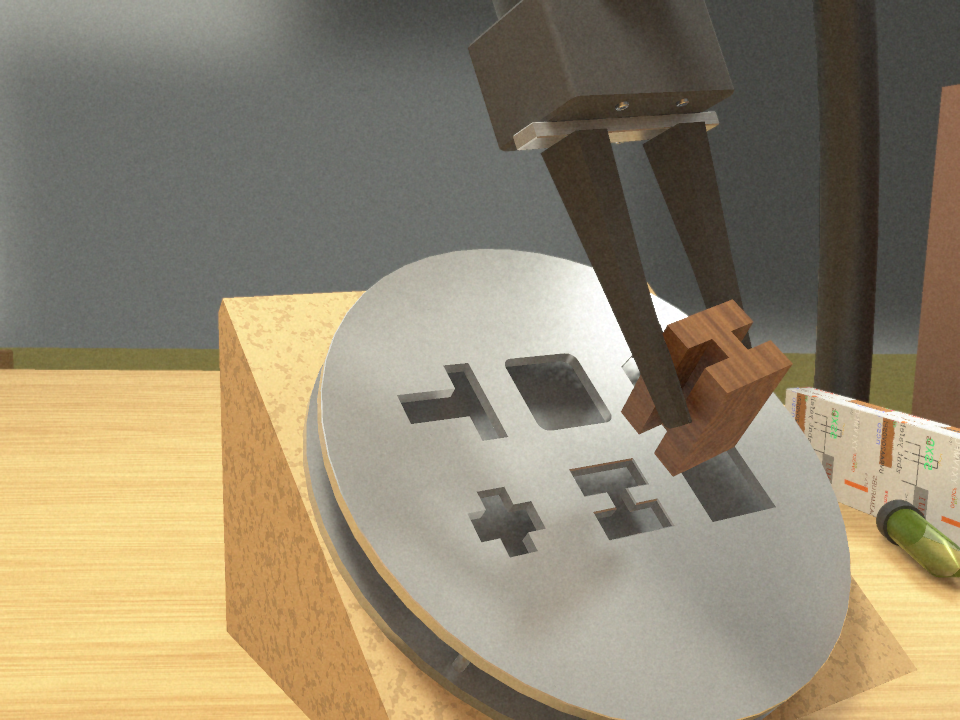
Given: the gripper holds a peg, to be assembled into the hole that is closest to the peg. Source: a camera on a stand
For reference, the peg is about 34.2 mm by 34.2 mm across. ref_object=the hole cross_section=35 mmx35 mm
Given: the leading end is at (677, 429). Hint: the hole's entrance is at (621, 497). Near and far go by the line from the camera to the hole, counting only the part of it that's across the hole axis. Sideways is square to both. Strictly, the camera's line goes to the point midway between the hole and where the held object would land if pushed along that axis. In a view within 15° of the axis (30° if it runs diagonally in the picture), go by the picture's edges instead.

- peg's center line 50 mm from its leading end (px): (726, 350)
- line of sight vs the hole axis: 47°
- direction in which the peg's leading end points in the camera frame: [-0.22, 0.63, 0.74]
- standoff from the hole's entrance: 42.7 mm
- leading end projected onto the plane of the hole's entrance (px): (628, 490)
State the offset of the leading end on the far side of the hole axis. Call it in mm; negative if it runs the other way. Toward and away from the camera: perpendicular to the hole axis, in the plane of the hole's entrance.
6.4
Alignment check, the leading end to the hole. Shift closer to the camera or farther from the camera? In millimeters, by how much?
closer, 6.4 mm
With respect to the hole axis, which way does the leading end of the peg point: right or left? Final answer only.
right
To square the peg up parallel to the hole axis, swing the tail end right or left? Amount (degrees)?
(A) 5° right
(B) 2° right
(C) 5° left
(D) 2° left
A
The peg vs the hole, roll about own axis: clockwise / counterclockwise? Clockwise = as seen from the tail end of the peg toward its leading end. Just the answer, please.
counterclockwise
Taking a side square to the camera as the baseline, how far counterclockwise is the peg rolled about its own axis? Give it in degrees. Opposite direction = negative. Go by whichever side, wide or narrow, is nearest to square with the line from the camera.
-26
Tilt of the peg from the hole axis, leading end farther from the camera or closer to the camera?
farther
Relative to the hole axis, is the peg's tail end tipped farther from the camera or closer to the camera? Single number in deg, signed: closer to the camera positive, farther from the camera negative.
9
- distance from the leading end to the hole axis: 6.5 mm
